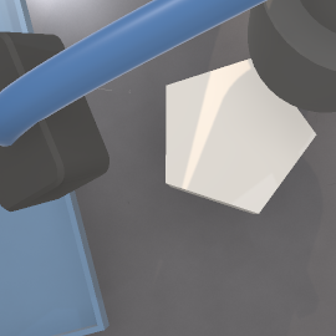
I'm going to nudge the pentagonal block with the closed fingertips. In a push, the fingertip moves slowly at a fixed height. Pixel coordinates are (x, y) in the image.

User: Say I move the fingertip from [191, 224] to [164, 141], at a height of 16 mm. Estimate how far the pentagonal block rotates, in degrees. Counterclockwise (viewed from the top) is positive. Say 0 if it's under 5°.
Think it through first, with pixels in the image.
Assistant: In the image, it goes mostly up.
The center of mass is at [232, 139].
The push's line passes left of the center of mass.
Pushing up, left of the center of mass, turns it clockwise.
Answer: -36
